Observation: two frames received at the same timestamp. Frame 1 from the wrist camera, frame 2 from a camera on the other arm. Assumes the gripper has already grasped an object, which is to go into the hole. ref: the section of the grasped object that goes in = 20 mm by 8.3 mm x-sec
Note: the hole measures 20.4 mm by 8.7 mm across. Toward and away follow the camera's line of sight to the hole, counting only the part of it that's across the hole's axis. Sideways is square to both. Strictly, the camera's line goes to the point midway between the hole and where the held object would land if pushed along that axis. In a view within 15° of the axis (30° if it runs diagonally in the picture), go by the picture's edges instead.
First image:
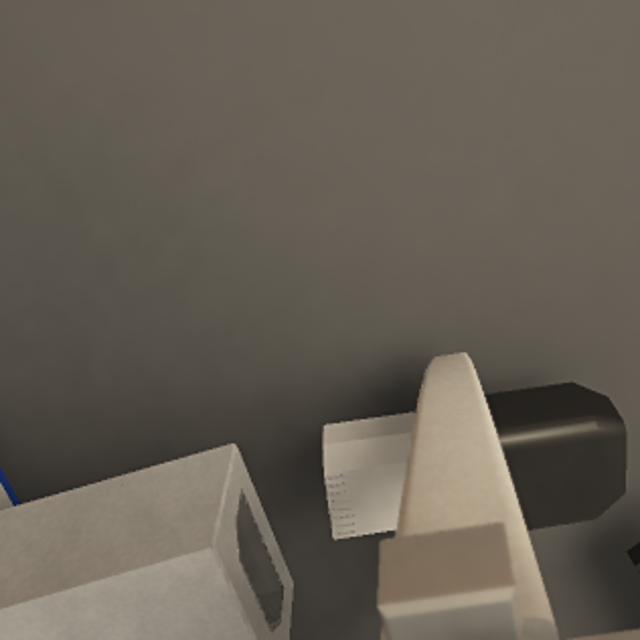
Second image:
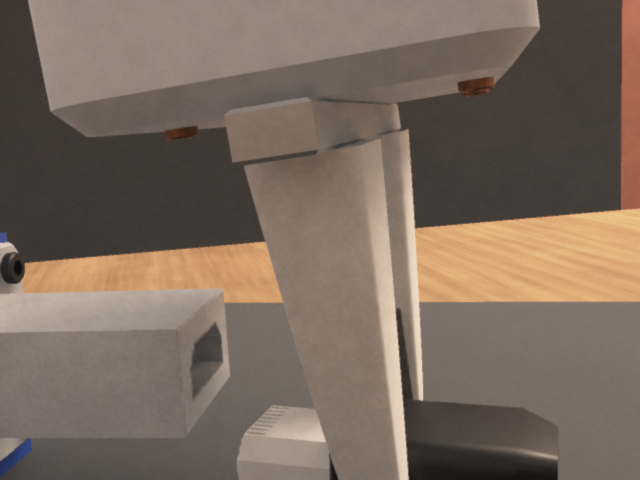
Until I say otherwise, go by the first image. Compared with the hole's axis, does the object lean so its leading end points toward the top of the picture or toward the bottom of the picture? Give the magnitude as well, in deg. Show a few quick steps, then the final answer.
Leading end at [328, 488]
50 mm back along its center line: [599, 446]
If it were straight, that would be at [597, 409]
The difference has a component of 35.5 px toward the bottom of the picture
At about 6.18 px/mm, that's 35.5 / 6.18 = 5.7 mm
Its back end leans asin(5.7 / 50) = 7° that way, so its leading end points toward the top of the picture
Answer: 7° up
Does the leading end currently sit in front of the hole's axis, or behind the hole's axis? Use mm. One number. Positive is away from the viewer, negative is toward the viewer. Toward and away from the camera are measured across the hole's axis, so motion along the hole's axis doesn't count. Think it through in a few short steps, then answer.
The first image: leading end at [328, 488], hole at [259, 567]
The second image: leading end at [258, 440], hole at [207, 356]
Let g be the gap along the axis, d the offset away from the first image's camera, and s the offset downward in the first image
s ≈ -8.1 mm
In the first image it looks 13.1 mm out along the axis: 0.95 g + 0.31 d + 0.01 s = 13.1
In the second image it looks 15.6 mm across the axis (down is positive): 0.89 d - 0.45 s = 15.6
Solving: g = 9.5 mm, d = 13.4 mm
Answer: 13.4
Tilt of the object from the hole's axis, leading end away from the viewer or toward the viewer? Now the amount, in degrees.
8° toward
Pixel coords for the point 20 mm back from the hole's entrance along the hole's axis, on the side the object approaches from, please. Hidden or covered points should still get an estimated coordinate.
[386, 529]
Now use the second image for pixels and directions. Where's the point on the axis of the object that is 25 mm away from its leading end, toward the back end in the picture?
[391, 453]
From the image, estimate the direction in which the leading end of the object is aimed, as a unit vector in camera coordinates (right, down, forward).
[-0.95, -0.01, 0.30]
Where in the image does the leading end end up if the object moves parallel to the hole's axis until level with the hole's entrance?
[208, 440]
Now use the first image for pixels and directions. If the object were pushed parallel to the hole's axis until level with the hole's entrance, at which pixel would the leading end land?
[276, 503]
